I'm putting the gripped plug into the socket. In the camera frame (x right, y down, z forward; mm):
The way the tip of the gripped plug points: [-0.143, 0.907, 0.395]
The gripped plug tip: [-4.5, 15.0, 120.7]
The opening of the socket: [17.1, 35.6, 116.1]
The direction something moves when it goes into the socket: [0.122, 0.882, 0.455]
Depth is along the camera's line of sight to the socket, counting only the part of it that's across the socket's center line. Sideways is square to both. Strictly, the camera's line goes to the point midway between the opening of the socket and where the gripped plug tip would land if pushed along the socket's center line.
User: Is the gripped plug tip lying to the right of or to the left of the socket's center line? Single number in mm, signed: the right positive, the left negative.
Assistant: -19.0
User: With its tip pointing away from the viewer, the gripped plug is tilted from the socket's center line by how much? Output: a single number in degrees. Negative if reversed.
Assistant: -3
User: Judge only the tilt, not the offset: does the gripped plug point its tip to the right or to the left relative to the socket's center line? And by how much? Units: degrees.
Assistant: 15° left
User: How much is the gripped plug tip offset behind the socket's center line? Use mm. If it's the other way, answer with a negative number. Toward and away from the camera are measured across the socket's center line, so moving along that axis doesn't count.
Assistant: 14.2
